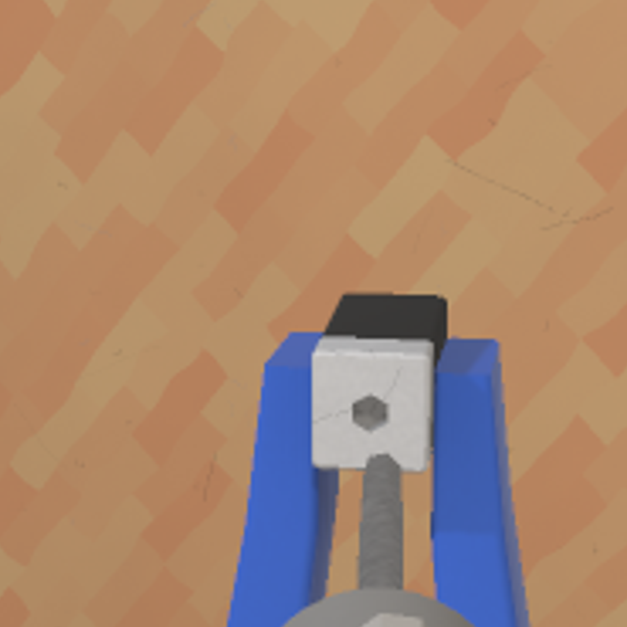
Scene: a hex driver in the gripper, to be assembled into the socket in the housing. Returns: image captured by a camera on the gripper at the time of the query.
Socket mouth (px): [370, 413]
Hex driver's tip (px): [382, 469]
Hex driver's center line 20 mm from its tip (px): [381, 540]
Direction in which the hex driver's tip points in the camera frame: [-0.02, -0.34, 0.94]
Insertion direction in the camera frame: [0.08, -0.37, 0.92]
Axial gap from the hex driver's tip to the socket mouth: 12.2 mm
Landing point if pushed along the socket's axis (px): [394, 429]

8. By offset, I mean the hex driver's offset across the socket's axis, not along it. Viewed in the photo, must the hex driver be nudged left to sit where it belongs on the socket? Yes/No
Yes

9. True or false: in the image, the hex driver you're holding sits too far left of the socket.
False

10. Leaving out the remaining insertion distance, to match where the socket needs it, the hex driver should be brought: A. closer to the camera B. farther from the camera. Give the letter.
A

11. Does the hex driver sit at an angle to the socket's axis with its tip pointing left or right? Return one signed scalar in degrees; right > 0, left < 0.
-4.6

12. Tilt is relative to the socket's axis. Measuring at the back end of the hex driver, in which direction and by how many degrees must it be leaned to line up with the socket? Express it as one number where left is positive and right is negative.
+4.6°

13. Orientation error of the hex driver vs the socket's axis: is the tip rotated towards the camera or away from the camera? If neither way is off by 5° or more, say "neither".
neither

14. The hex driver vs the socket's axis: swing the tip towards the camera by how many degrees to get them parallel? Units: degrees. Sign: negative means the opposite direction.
3.5

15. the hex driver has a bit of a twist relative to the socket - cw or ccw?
cw

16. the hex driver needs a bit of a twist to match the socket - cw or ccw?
ccw
